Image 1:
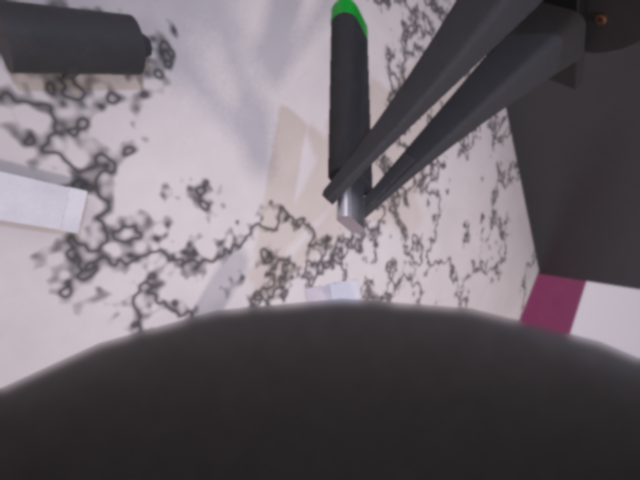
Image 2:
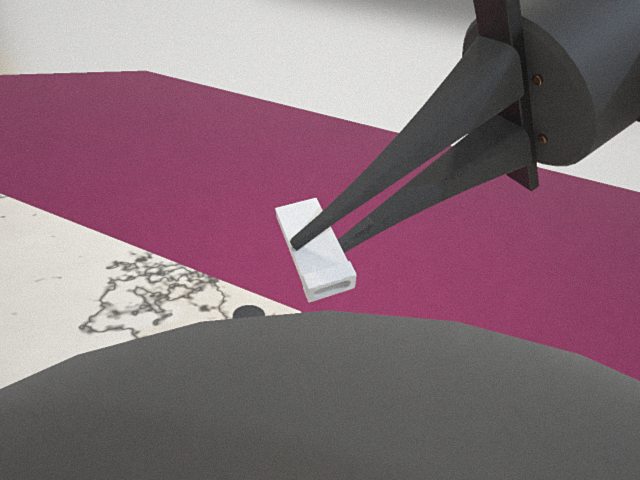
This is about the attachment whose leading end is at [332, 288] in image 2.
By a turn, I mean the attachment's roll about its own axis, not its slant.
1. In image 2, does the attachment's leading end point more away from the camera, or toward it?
Toward
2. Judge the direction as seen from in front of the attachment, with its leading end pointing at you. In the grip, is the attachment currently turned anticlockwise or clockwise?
Clockwise
